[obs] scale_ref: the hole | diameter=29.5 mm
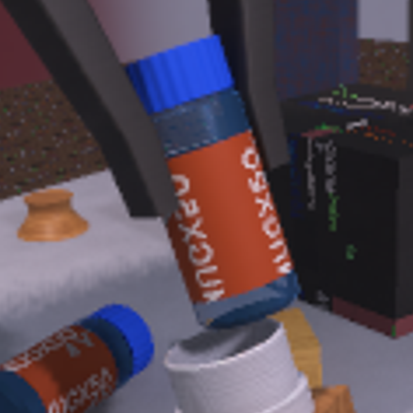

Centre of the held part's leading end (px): (251, 312)
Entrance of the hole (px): (222, 341)
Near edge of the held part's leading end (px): (254, 321)
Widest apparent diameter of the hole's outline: 115 px
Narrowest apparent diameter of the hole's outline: 33 px
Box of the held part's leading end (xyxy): [208, 296, 294, 330]
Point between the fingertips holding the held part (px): (212, 189)
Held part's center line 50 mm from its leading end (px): (188, 122)
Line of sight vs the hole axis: 73 deg
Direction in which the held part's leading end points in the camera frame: [0.31, 0.90, 0.31]
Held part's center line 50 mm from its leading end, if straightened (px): (193, 122)
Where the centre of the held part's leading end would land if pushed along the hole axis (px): (254, 323)
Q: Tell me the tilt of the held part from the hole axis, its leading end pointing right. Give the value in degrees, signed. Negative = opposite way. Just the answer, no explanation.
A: 1
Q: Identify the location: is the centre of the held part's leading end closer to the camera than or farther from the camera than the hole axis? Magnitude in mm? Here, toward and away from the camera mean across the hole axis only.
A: Unclear from this view: somewhere between 2.0 mm farther and 15.0 mm farther. I'd look again from closer, or from another side.
